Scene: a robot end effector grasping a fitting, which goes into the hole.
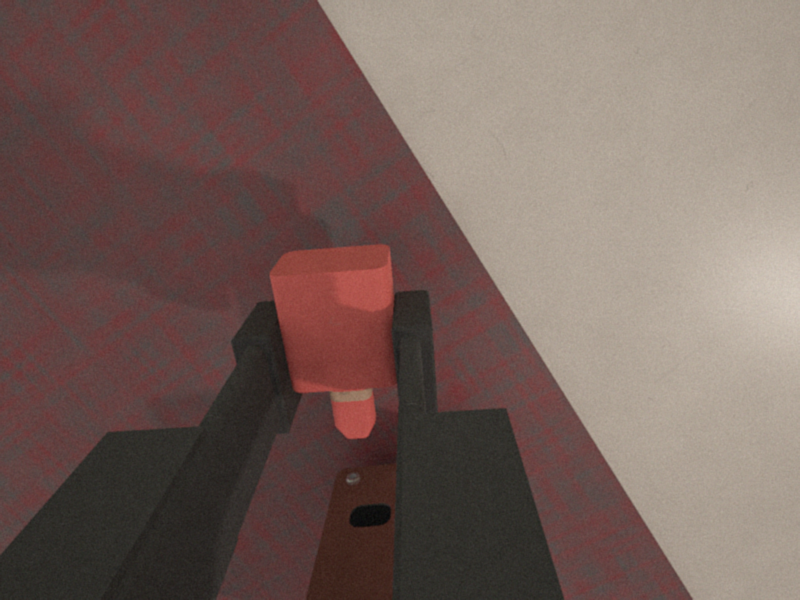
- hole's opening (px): [370, 515]
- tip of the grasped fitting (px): [357, 433]
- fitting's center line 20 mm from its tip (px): [346, 358]
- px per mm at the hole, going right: 4.0
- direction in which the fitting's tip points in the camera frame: [0.08, 0.91, 0.40]
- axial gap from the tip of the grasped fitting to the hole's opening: 27.0 mm
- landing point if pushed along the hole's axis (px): [376, 525]
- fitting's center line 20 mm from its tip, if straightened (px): [341, 355]
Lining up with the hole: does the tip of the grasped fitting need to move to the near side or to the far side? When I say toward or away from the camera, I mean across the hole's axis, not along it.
far side
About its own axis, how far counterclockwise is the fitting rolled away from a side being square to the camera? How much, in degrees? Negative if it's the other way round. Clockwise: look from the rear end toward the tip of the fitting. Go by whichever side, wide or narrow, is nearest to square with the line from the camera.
-11
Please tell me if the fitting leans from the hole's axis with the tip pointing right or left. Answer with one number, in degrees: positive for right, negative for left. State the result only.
-3
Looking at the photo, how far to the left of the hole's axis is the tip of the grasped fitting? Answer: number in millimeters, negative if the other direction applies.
-1.0
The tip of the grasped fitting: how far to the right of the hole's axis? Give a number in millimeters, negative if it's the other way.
+1.0
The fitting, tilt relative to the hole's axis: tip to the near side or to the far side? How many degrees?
5 degrees to the far side
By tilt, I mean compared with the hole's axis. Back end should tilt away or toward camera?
away
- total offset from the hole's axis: 4.1 mm
